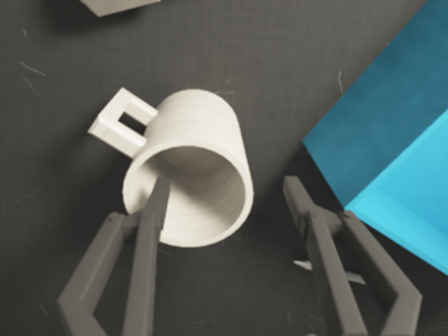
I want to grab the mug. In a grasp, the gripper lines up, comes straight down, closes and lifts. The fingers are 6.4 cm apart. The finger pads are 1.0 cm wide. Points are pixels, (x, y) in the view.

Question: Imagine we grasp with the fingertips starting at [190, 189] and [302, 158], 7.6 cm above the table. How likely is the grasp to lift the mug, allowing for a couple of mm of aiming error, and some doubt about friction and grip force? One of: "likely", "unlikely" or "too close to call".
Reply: likely
